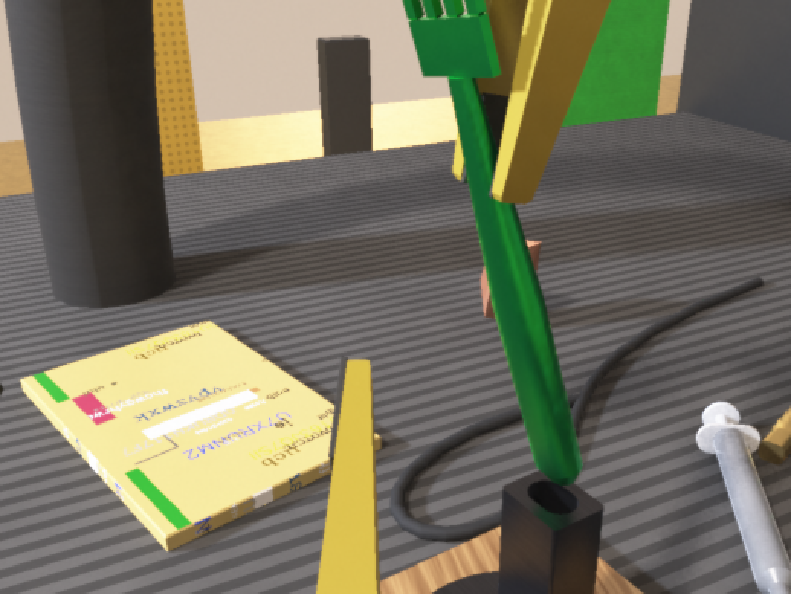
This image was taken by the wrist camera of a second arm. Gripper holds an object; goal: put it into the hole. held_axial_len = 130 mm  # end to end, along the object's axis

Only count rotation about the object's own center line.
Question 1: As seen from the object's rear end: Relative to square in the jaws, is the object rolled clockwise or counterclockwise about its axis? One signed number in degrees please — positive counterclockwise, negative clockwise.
11
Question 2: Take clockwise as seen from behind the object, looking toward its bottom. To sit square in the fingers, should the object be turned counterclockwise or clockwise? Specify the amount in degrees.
Clockwise, 11°
